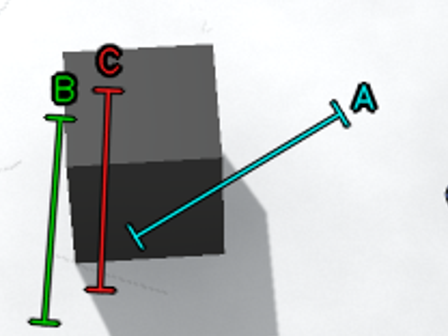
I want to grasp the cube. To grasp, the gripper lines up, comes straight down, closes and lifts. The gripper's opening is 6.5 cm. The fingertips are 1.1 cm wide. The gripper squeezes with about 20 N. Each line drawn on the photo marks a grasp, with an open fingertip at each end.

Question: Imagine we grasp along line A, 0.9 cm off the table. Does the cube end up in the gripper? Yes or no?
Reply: No
